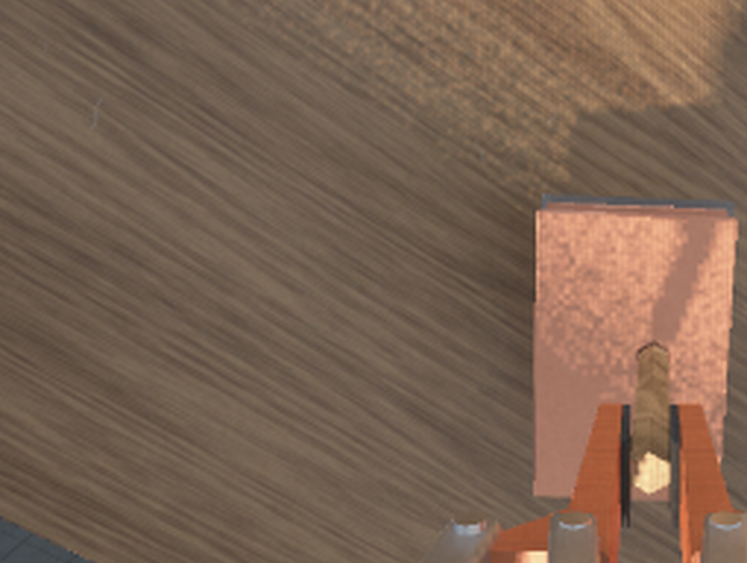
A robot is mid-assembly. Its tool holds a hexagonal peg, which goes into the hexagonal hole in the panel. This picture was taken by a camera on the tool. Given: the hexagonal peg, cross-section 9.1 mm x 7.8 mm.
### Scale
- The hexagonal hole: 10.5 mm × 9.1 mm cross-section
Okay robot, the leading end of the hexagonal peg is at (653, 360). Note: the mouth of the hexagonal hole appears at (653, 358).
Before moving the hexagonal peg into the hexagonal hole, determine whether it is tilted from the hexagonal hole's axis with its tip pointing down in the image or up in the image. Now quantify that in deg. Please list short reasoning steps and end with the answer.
Tip at (653, 360)
50 mm back along its center line: (651, 435)
If it were straight, that would be at (657, 419)
The difference has a component of 16.2 px down in the image
At about 4.41 px/mm, that's 16.2 / 4.41 = 3.7 mm
Its tail end leans asin(3.7 / 50) = 4° that way, so its tip points up in the image
Answer: 4° up
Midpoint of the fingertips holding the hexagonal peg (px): (650, 444)
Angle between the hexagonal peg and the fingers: 3°
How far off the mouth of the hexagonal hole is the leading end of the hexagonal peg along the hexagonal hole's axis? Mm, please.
Can't tell exactly when looking along the axis: about 2 to 28 mm. A look from the side would help.
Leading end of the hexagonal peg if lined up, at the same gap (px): (653, 367)
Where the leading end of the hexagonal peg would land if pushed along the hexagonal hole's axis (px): (653, 352)
